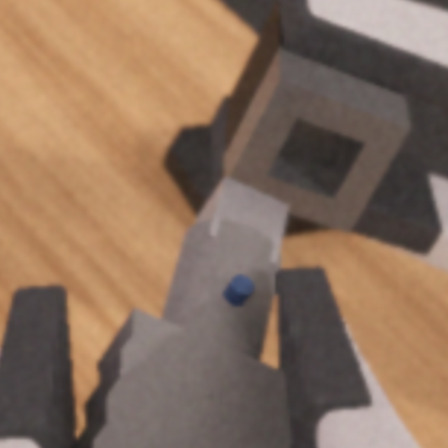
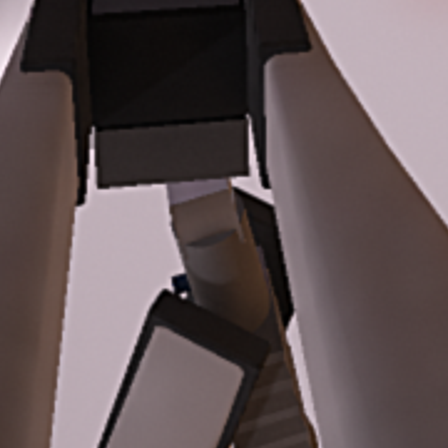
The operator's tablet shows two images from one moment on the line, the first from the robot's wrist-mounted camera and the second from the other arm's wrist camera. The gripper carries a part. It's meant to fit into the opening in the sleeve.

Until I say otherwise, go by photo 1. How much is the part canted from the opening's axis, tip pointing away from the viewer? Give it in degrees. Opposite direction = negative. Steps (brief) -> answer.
If it were straight, the part would be seen about 36° from end-on
It's seen about 46° from end-on
Its tail end leans 46 - 36 = 10° away from the viewer, so its tip points toward the viewer
=> -10

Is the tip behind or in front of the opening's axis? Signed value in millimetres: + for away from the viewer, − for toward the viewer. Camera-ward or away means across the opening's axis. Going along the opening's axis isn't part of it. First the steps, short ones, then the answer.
Photo 1: tip at (242, 210), opening at (315, 159)
Photo 2: tip at (195, 177), opening at (172, 139)
Let g be the gap along the axis, d the offset away from photo 1's camera, and s the offset to the right in photo 1
s ≈ -9.7 mm
In photo 1 it looks 5.9 mm out along the axis: 0.56 g + 0.83 d + 0.04 s = 5.9
In photo 2 it looks 5.5 mm out along the axis: 0.84 g + 0.23 d + 0.5 s = 5.5
Solving: g = 12.6 mm, d = -0.9 mm
=> -0.9

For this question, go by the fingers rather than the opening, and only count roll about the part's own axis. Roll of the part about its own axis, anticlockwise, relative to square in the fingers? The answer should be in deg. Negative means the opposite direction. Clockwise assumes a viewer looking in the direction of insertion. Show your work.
Across its tip, its midline runs from (212, 196) to (272, 223)
Square in the fingers, that would run from (209, 206) to (275, 214)
So it's rolled about 25° clockwise
=> -25

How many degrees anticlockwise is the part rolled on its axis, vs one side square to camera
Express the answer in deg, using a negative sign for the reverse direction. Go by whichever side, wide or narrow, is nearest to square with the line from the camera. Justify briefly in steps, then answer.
Across its tip, its midline runs from (212, 196) to (272, 223)
Square to the camera, that would run from (210, 202) to (275, 218)
So it's rolled about 15° clockwise
=> -15

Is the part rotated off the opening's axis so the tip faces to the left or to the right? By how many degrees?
Right, 9°

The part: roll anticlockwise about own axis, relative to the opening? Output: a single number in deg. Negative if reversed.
-3

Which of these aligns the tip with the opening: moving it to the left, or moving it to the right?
Right

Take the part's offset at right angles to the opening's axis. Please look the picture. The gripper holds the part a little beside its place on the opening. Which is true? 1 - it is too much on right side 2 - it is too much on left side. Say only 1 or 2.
2
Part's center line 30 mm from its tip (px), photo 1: (195, 401)
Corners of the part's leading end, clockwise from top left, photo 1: (226, 176), (286, 204), (258, 242), (199, 216)
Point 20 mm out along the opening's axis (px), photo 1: (320, 250)
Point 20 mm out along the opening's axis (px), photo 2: (177, 263)
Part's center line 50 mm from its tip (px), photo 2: (268, 412)
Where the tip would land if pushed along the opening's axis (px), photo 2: (192, 100)
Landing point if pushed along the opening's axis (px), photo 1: (244, 154)

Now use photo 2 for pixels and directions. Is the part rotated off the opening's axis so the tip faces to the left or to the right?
Left

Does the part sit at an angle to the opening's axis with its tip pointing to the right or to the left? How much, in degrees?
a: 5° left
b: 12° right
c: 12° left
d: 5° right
c
